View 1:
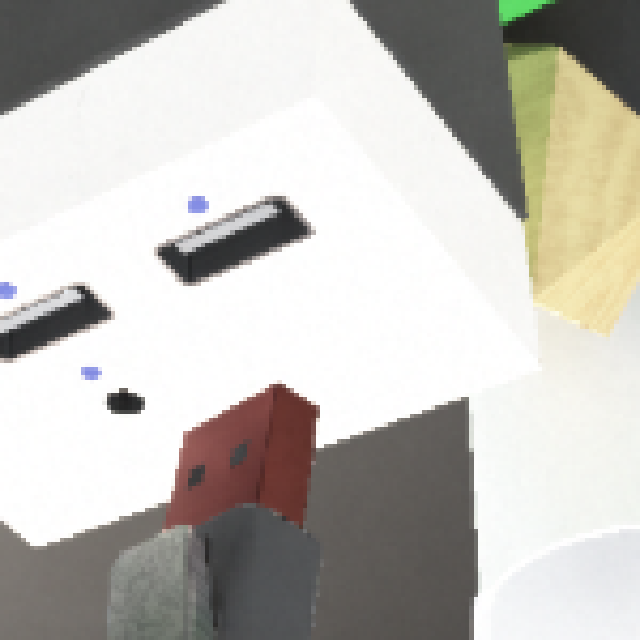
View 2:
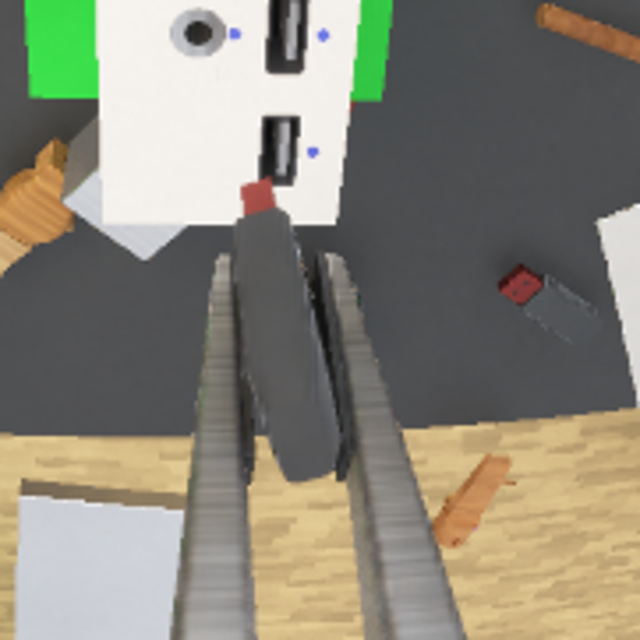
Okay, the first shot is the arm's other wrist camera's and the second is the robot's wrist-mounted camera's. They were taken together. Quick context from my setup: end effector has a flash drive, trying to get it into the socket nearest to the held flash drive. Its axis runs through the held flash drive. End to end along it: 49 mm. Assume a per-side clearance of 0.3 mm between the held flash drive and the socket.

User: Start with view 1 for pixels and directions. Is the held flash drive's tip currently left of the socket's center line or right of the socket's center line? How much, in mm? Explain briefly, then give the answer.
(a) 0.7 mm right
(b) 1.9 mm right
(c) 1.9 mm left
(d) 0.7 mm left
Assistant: Tip at (250, 418), socket at (232, 241)
Gap along the axis ≈ 16.9 mm
Pushed straight in, it lands at (253, 264)
Its miss has a component of 21.9 px right
Scale that way ≈ 11.79 px/mm
Offset = 21.9 / 11.79 = 1.9 mm
So: b

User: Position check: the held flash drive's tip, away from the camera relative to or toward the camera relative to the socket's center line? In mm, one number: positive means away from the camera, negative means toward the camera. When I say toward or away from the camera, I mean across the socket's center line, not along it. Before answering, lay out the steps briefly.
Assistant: View 1: tip at (250, 418), socket at (232, 241)
View 2: tip at (265, 216), socket at (278, 151)
Let g be the gap along the axis, d the offset away from view 1's camera, and s the offset to the right in view 1
s ≈ 1.9 mm
In view 1 it looks 13.9 mm out along the axis: 0.72 g + 0.7 d - 0.01 s = 13.9
In view 2 it looks 9.0 mm out along the axis: 0.56 g - 0.58 d + 0.6 s = 9.0
Solving: g = 16.8 mm, d = 2.6 mm
So: 2.6

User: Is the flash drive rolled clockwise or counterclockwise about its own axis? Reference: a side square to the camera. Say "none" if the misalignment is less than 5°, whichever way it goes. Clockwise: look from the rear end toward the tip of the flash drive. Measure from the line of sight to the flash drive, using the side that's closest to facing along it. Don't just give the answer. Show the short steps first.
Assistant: Across its tip, its midline runs from (228, 404) to (272, 431)
Square to the camera, that would run from (222, 412) to (279, 424)
So it's rolled about 34° clockwise
So: clockwise

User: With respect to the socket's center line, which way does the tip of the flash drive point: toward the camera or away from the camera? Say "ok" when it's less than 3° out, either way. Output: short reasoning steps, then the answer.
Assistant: Tip at (250, 418)
10 mm back along its center line: (231, 527)
If it were straight, that would be at (248, 523)
The difference has a component of 6.4 px away from the camera
At about 7.85 px/mm, that's 6.4 / 7.85 = 0.8 mm
Its rear end leans asin(0.8 / 10) = 5° that way, so its tip points toward the camera
So: toward

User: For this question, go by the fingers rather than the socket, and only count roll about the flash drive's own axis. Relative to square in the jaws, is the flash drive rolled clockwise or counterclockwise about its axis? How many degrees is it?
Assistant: counterclockwise, 17°

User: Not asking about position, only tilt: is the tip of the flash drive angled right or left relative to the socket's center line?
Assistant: right

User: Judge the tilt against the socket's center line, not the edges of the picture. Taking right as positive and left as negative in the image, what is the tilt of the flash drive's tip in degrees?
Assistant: 7°

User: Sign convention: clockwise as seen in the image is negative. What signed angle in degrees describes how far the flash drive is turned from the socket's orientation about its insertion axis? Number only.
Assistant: 17

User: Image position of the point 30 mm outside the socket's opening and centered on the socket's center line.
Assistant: (223, 535)

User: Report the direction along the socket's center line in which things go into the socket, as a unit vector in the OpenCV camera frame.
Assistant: [0.12, -0.68, 0.72]

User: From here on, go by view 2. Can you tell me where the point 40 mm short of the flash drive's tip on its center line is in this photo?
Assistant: (292, 388)

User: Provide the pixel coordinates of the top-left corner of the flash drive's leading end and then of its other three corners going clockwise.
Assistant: (238, 184), (270, 176), (290, 247), (259, 255)

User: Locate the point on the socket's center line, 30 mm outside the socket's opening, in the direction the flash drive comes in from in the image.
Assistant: (296, 275)

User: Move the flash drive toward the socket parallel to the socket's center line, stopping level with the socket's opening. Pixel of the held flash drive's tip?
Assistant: (257, 151)

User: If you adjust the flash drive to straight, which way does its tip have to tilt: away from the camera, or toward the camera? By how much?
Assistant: Toward the camera, 9 degrees
